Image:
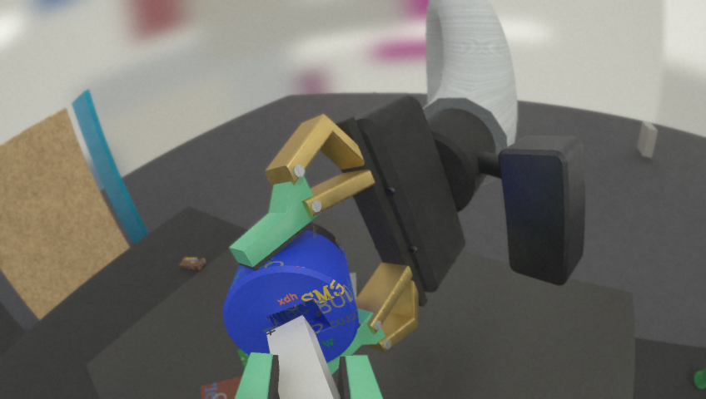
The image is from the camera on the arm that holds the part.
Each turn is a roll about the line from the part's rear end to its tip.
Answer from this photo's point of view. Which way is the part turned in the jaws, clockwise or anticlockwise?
anticlockwise
